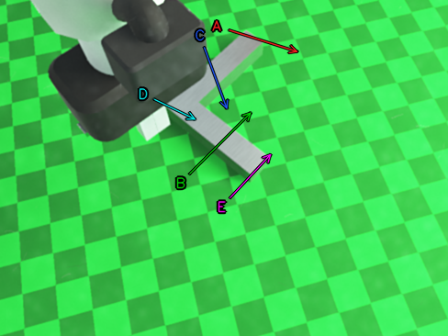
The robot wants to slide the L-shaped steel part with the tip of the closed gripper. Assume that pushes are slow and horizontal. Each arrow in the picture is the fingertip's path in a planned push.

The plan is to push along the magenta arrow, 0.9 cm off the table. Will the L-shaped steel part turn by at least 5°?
Yes.
